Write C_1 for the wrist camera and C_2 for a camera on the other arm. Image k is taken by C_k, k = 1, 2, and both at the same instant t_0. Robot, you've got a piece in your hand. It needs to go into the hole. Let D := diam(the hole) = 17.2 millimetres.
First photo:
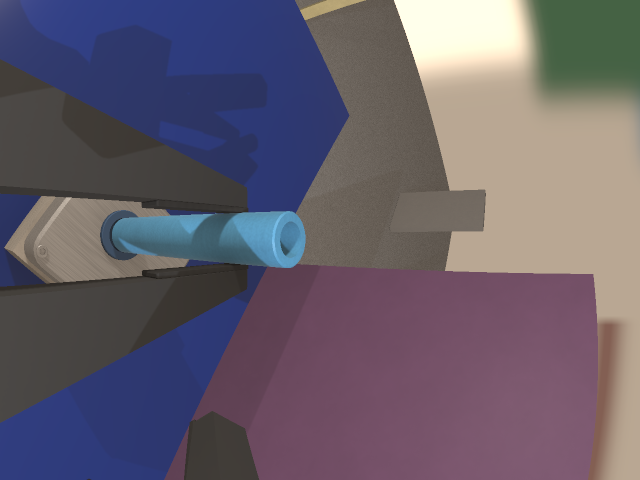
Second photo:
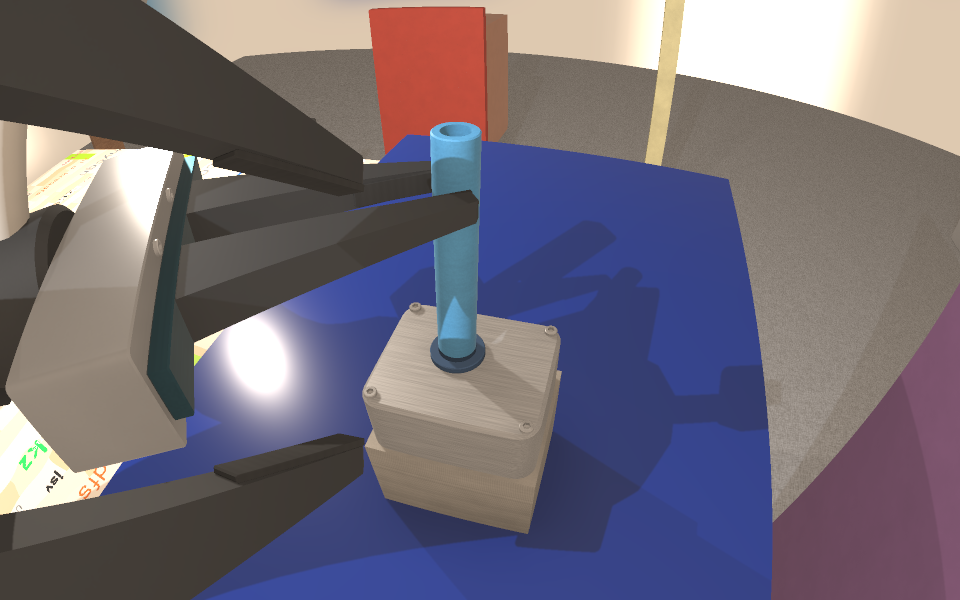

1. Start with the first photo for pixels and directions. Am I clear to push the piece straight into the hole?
No. Swing the piece's tail end 3 degrees toward the viewer, pivoting on its leading end. Then slide it straight in.
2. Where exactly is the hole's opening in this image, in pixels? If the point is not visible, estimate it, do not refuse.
(124, 235)
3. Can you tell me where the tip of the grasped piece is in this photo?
(126, 235)
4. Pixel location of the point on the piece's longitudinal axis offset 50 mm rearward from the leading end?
(185, 236)
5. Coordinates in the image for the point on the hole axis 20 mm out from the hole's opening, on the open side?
(142, 235)
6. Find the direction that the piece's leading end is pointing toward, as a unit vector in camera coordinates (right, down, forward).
[-0.88, -0.01, 0.48]
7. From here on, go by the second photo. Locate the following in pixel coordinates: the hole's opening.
(457, 347)
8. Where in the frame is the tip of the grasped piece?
(457, 343)
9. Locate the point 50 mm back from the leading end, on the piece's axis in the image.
(456, 253)
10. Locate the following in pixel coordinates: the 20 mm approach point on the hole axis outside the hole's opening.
(454, 315)
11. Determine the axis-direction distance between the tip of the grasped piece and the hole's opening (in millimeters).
2.6 mm
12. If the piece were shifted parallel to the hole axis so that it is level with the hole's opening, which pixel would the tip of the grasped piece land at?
(457, 347)
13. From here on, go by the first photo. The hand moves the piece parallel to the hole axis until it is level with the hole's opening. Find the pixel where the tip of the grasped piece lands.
(124, 235)
